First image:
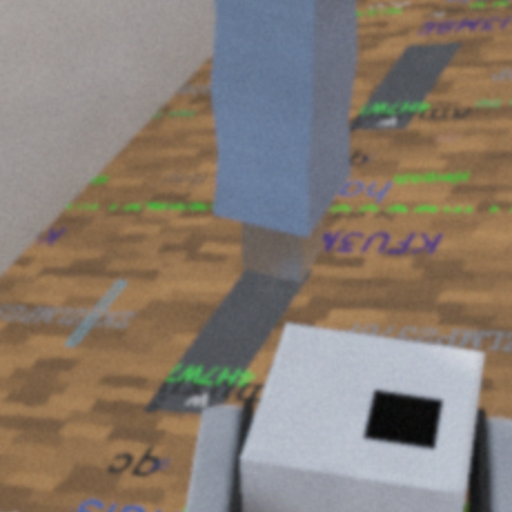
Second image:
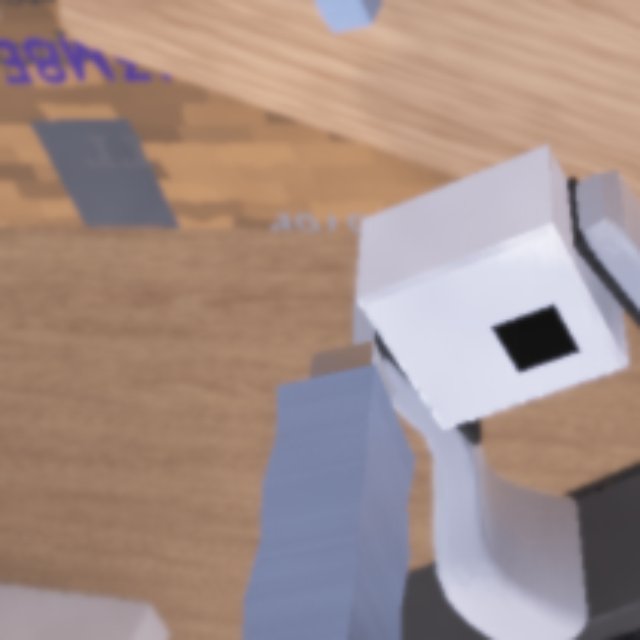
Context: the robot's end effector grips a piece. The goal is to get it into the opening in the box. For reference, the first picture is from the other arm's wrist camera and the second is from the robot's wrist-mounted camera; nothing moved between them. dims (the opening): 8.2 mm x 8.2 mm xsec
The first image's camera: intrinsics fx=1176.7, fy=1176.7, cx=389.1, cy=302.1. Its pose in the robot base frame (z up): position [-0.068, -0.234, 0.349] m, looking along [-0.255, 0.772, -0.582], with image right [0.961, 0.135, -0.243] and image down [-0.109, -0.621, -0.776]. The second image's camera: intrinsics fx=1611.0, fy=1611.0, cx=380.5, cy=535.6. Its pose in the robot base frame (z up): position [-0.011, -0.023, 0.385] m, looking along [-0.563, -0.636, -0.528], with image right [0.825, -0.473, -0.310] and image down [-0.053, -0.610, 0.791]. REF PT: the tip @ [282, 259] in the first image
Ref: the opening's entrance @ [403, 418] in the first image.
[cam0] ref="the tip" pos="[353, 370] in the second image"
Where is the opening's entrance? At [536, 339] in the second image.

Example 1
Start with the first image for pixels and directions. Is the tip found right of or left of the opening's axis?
left
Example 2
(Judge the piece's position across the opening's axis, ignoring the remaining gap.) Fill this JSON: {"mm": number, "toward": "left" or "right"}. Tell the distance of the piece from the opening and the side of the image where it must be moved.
{"mm": 15.0, "toward": "right"}
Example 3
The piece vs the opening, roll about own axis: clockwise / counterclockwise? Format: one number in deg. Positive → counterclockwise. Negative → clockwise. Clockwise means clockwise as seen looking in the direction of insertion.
-9.1
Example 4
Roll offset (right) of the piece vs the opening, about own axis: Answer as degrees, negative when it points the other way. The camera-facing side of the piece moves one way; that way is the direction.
-9.1
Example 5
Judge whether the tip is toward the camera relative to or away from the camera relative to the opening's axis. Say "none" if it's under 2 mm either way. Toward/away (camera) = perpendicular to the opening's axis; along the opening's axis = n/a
away
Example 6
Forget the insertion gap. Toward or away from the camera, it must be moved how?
Toward the camera
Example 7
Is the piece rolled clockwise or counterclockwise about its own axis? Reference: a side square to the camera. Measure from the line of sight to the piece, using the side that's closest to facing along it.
clockwise
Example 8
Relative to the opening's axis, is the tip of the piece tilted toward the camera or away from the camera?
toward
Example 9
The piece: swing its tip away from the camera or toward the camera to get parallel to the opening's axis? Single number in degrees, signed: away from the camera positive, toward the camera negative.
2.2
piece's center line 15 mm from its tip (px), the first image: [285, 148]
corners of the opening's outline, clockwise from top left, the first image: [374, 389], [443, 399], [435, 450], [362, 438]
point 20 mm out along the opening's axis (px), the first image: [417, 281]
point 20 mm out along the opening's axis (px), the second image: [540, 458]
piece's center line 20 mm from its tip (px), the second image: [340, 493]
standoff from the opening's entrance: 10.3 mm
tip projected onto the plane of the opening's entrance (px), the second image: [358, 311]
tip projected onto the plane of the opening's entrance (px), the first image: [282, 325]
